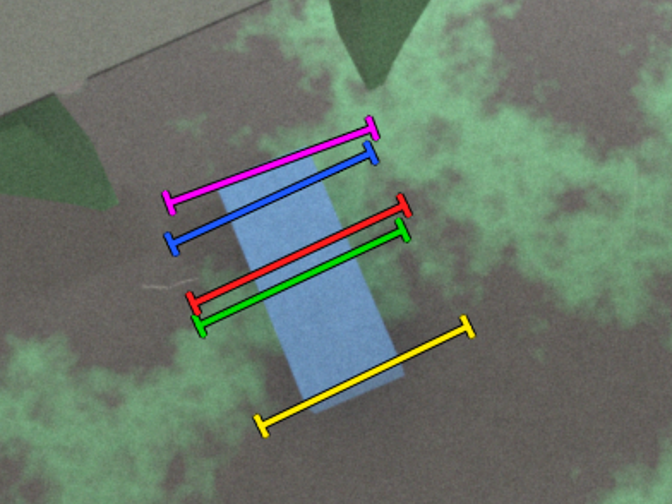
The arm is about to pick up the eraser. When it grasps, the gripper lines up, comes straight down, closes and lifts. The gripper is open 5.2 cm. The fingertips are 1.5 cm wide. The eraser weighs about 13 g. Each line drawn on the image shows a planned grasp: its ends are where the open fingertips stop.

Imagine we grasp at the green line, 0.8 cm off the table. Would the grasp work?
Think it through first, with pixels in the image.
Open fingertips: (199, 325) and (402, 230)
Way in: clear.
The fingers overlap it by 0.5 cm from their tips.
Width at the pads: 2.2 cm
Once gripped, the pads press on it head-on.
Weight: about 13 g
Center of mass: (310, 279), 0.1 cm horizontally from the middle of where it's gripped
The pads can hold that.
Answer: Yes.
